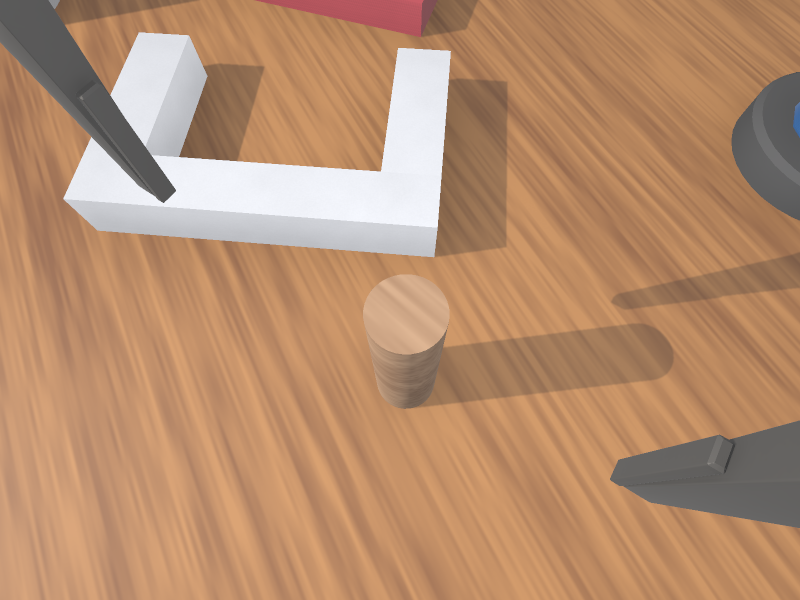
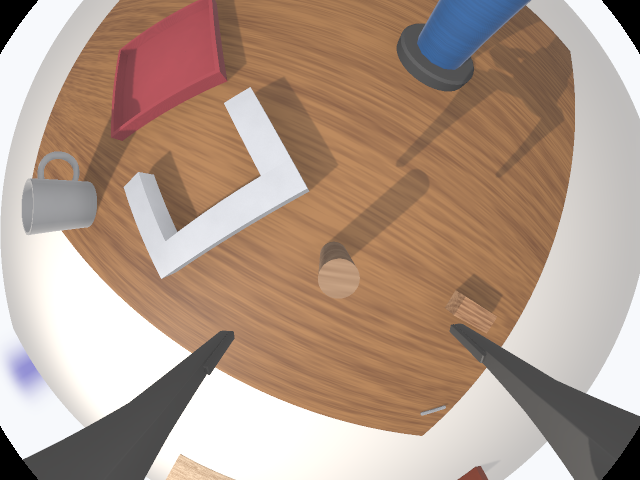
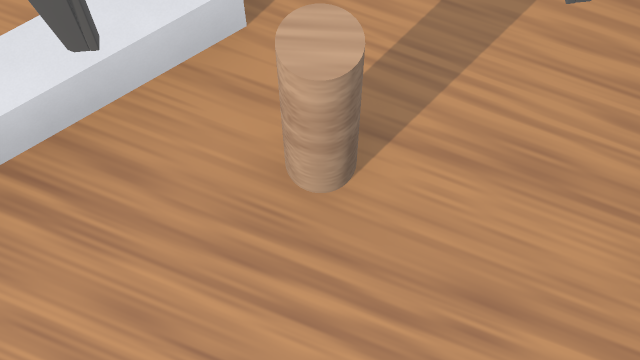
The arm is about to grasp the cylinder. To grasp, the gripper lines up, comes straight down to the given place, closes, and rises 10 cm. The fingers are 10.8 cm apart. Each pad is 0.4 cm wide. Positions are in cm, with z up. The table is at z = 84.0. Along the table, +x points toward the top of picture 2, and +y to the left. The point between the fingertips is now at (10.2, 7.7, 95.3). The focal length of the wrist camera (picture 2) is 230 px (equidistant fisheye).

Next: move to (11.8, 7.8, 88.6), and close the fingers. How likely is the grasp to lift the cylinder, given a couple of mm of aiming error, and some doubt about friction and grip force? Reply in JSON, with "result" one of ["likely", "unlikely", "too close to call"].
{"result": "likely"}

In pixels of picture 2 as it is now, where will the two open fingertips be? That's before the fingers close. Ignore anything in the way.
(262, 270) and (406, 268)

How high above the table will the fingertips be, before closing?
4.6 cm
